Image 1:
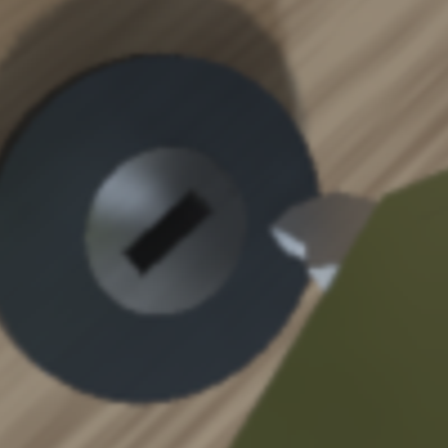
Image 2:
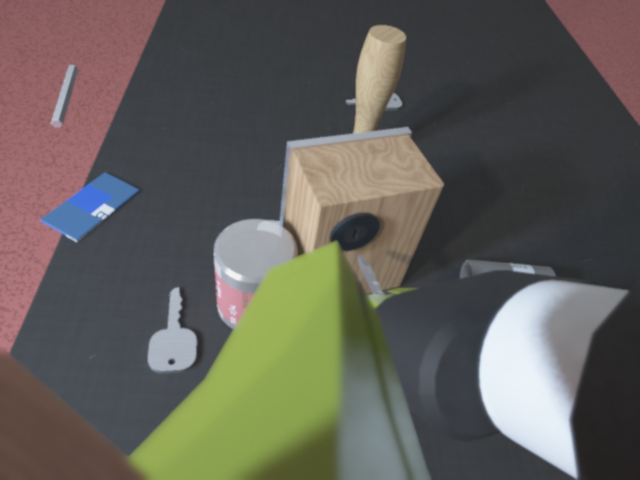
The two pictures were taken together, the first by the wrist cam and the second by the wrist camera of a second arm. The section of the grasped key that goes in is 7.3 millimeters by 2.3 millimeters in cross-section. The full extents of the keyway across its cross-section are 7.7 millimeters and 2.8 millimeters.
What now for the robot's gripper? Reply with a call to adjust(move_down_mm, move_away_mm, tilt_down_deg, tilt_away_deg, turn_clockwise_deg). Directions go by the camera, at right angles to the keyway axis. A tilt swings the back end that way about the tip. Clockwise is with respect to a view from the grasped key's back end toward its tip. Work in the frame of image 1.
adjust(3.0, -3.3, 0, 0, -1)
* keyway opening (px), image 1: x=168, y=231
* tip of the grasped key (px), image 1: x=288, y=229
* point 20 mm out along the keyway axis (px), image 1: x=294, y=276
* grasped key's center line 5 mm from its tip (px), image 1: x=323, y=239
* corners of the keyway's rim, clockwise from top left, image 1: x=120, y=252, x=194, y=185, x=214, y=210, x=142, y=277
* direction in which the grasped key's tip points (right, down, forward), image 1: [-0.64, -0.10, 0.77]
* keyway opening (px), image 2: x=355, y=234
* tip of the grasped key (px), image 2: x=360, y=256
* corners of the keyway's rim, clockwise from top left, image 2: x=354, y=229, x=359, y=228, x=356, y=238, x=351, y=239
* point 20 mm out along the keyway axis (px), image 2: x=370, y=263
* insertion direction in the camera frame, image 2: [-0.34, -0.74, 0.58]
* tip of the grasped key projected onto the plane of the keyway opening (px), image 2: x=351, y=240
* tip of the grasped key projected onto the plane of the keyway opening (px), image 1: x=218, y=207
